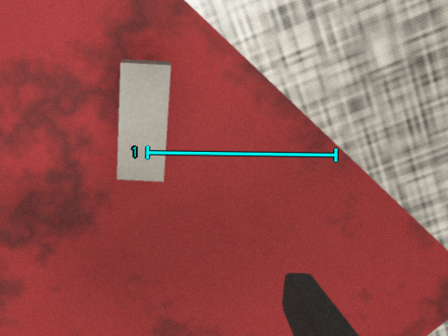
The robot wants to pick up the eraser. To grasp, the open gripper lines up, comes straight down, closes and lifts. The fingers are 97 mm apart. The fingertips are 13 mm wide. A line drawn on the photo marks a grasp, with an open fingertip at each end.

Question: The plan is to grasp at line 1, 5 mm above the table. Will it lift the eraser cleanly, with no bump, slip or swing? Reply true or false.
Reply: false
